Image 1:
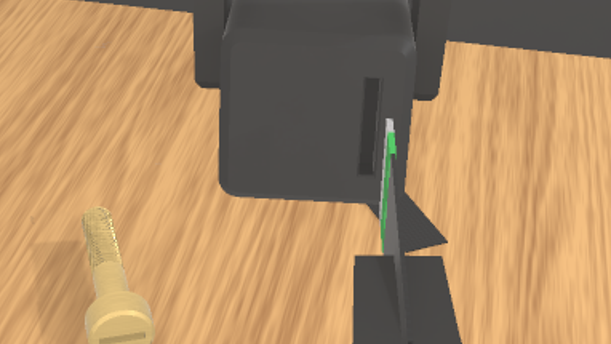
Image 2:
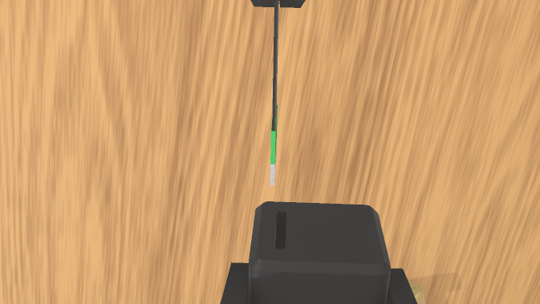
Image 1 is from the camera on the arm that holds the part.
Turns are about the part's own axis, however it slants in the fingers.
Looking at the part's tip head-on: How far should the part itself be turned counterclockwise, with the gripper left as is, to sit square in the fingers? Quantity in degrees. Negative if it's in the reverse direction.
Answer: -2

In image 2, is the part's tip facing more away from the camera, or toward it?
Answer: away

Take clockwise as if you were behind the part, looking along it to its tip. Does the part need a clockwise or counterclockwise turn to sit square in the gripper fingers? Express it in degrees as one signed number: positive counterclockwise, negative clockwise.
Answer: 2
